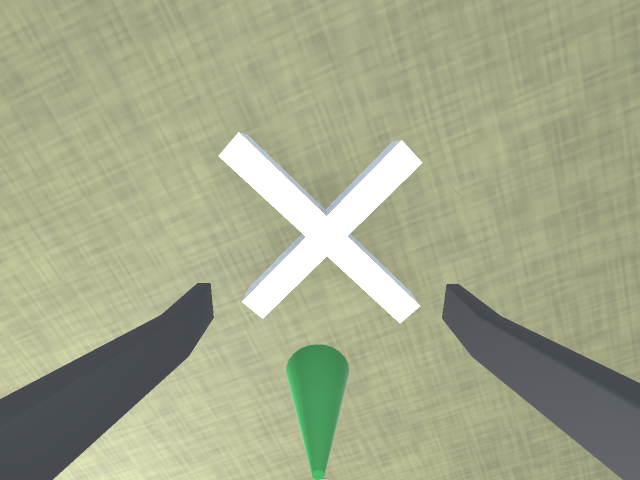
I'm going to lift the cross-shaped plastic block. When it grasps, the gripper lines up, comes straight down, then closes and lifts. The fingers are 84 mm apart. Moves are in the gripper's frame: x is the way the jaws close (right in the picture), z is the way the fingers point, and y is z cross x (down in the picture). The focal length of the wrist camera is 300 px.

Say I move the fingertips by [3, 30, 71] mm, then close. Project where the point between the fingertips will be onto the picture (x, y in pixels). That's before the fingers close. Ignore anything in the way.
[328, 292]

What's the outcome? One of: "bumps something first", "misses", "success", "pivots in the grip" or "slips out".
bumps something first

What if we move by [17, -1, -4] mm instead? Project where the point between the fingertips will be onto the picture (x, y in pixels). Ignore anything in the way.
[377, 305]

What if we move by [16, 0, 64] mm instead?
[352, 249]

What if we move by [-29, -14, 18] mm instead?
[255, 248]

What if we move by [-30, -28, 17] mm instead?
[250, 215]
